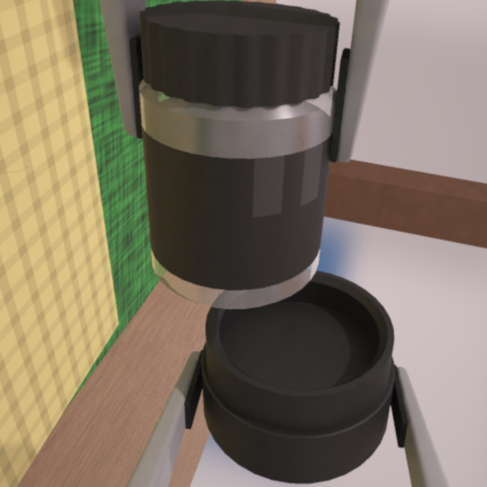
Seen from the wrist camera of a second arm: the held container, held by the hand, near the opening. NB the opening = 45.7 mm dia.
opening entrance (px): (299, 321)
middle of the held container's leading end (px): (236, 257)
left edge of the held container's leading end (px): (162, 254)
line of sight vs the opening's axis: 50.6°
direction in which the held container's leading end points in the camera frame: [-0.05, 0.89, 0.45]
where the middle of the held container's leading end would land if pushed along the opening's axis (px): (236, 346)
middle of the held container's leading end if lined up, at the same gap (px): (303, 237)
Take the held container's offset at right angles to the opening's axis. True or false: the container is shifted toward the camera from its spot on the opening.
True
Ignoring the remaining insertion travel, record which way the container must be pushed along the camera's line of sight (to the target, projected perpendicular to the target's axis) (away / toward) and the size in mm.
Away, 11 mm
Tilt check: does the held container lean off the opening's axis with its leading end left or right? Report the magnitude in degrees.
1.7° left
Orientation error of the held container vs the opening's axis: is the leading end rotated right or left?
left
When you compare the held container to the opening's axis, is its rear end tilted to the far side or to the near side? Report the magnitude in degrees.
4.0° to the near side
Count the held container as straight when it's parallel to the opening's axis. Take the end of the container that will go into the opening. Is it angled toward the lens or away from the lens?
Away from the lens
